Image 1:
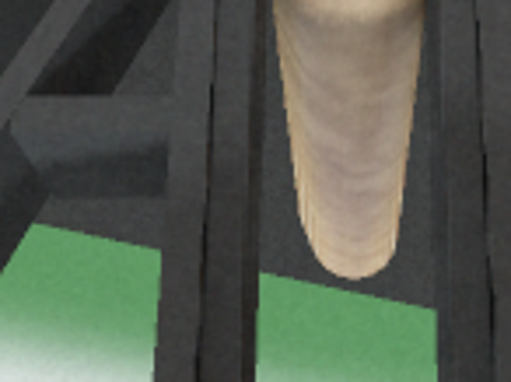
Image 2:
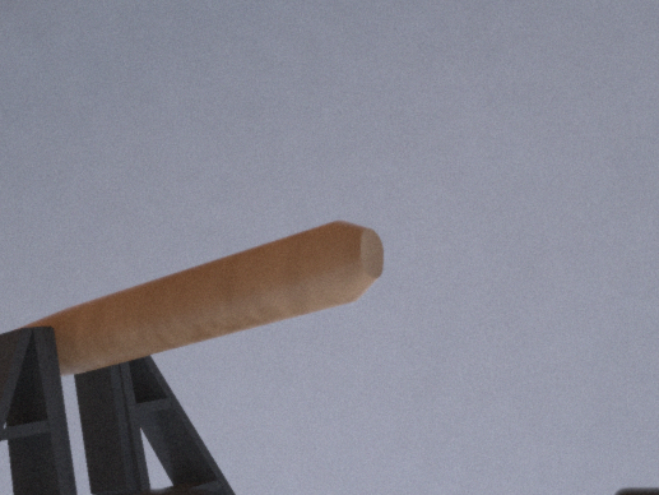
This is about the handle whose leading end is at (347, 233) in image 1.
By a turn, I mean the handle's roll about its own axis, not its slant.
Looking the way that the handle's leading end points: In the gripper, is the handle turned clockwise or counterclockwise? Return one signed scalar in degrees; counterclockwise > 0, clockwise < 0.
24

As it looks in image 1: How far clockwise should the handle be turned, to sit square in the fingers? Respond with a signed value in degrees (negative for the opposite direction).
24

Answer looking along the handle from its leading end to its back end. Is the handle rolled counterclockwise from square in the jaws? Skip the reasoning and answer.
no

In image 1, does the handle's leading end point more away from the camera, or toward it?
away

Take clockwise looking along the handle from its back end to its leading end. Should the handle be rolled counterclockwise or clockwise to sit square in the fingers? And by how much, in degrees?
clockwise, 24 deg
